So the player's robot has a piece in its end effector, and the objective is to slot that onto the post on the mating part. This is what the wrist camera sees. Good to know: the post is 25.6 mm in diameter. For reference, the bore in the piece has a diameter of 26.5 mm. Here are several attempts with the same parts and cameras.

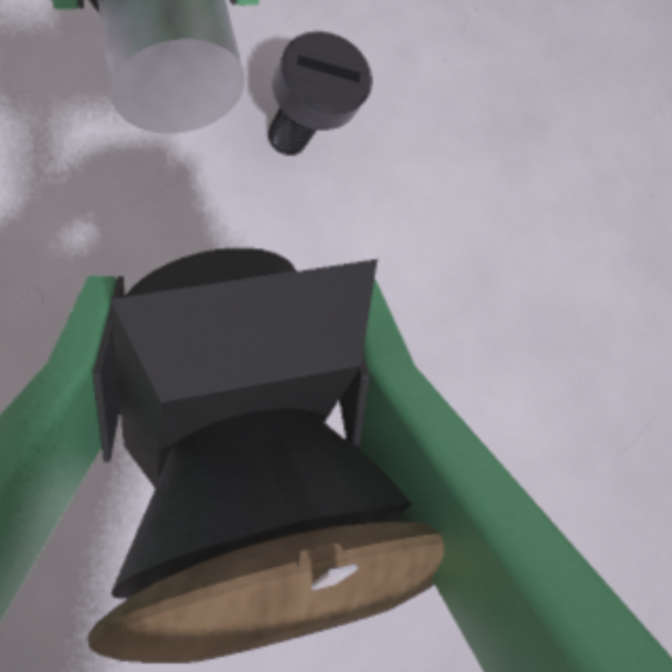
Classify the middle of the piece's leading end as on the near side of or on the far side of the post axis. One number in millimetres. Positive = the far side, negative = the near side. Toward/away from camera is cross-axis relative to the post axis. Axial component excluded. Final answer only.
6.3

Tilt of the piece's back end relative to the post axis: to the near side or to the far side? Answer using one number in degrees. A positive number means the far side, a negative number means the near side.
-2.0

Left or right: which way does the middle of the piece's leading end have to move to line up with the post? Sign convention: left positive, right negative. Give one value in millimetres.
-1.4

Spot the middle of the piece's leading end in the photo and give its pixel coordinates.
(209, 296)

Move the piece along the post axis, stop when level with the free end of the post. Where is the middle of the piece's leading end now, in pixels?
(175, 113)

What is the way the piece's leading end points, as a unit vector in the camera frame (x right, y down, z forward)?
[-0.23, -0.83, 0.50]

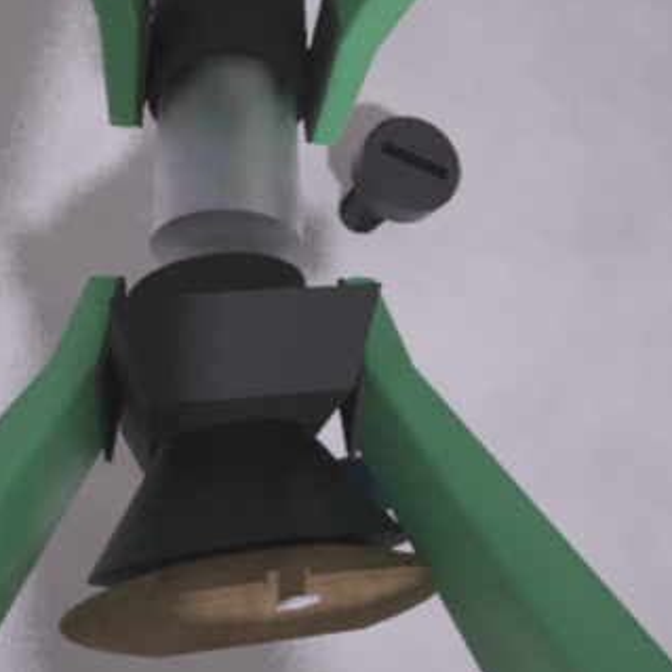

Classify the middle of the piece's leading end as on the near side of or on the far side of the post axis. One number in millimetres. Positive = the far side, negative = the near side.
5.5

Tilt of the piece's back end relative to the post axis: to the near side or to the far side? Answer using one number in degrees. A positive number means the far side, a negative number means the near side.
-0.8

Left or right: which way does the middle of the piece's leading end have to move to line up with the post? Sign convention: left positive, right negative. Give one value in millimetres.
-1.5

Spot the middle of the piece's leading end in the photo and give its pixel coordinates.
(216, 295)

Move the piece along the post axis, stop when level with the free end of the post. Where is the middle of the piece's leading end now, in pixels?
(217, 264)

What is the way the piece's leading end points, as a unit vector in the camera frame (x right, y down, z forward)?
[-0.12, -0.87, 0.48]

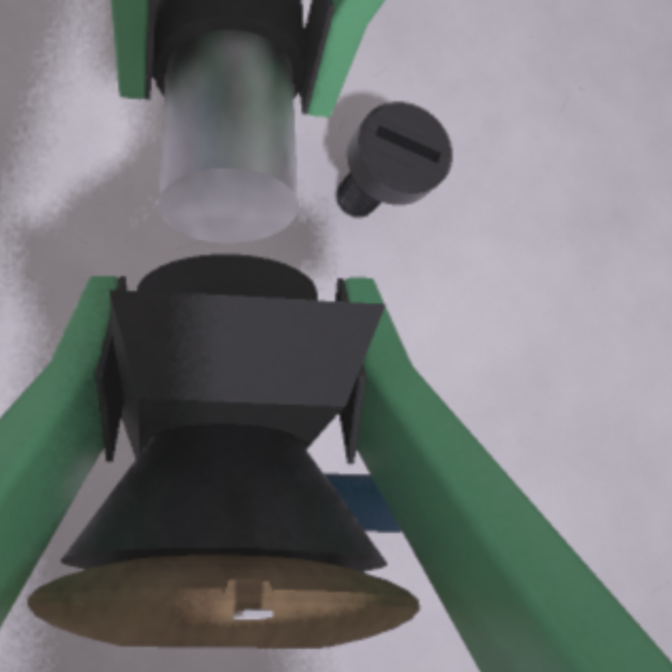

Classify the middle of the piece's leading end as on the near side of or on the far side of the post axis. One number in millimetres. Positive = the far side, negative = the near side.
0.0

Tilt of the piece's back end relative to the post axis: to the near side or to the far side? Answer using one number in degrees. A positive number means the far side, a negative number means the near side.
0.0

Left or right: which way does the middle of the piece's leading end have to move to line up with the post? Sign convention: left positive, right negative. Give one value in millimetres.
0.0

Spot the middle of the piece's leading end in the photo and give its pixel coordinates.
(227, 295)

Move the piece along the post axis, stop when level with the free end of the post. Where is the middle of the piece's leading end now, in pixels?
(227, 208)

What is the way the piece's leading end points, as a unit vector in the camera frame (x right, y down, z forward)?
[0.01, -0.88, 0.47]

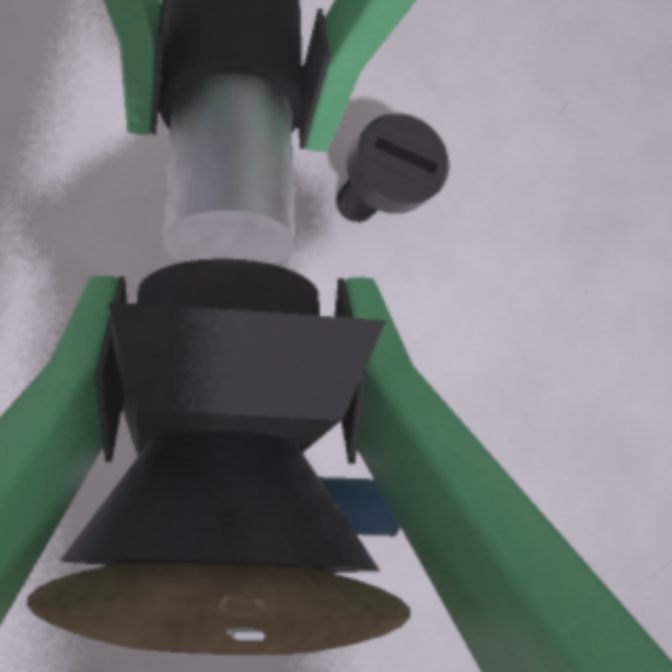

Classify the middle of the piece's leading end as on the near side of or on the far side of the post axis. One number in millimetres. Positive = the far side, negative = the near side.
-11.6

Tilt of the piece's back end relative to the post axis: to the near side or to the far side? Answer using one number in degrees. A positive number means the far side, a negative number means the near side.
1.8

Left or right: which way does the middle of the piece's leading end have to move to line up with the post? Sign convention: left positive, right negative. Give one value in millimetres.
0.1

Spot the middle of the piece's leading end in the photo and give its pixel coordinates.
(228, 295)

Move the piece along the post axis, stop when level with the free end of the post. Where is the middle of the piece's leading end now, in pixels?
(230, 213)

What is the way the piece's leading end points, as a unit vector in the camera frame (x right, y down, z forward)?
[0.03, -0.91, 0.42]

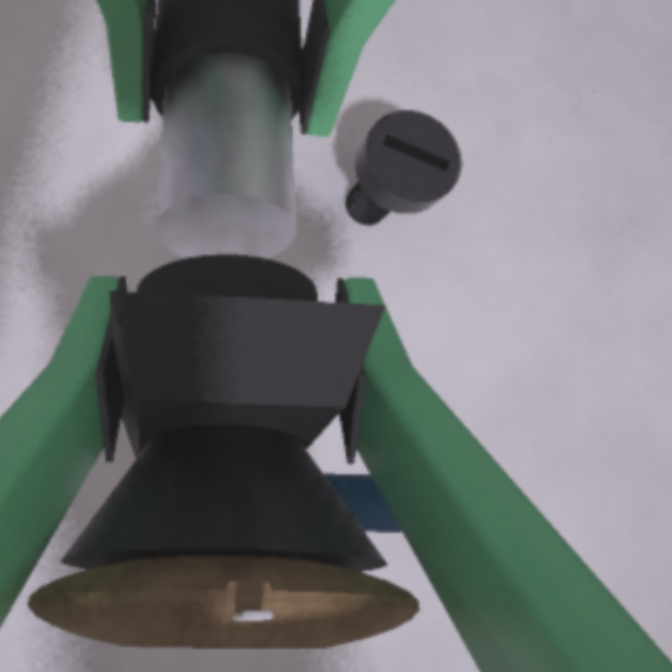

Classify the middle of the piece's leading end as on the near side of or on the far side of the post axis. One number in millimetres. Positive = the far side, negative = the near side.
-2.2

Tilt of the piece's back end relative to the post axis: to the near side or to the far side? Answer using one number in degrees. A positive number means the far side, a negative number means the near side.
0.3

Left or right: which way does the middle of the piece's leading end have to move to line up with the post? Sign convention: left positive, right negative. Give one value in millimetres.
0.3

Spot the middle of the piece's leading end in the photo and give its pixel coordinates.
(227, 295)

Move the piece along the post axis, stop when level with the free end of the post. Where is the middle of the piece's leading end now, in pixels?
(227, 226)

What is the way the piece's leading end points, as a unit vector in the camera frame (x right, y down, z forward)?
[0.01, -0.88, 0.47]

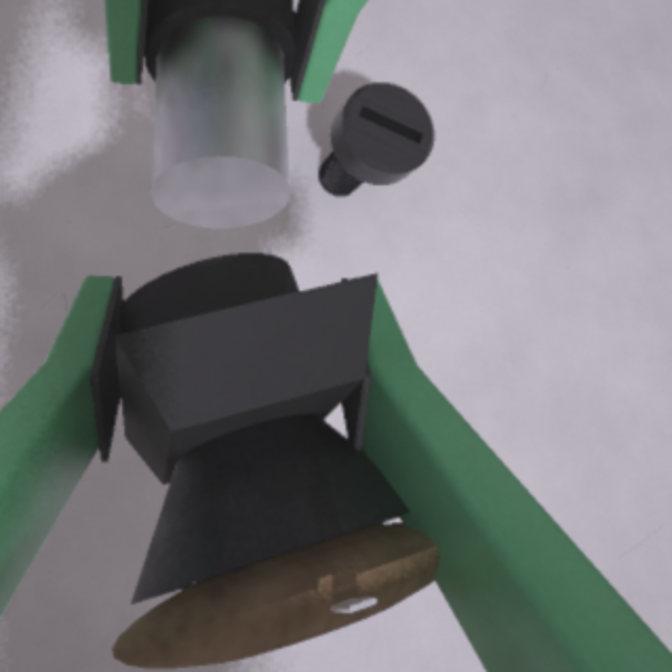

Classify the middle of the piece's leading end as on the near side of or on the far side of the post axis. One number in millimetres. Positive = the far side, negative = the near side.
-1.2

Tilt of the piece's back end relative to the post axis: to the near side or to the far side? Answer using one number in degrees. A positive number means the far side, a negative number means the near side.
1.3

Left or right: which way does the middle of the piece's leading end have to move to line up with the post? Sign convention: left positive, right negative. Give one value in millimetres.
-2.7

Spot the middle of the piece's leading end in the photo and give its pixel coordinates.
(205, 296)

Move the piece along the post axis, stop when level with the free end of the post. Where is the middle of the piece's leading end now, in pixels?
(206, 192)

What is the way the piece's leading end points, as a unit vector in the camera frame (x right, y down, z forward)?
[-0.29, -0.87, 0.40]
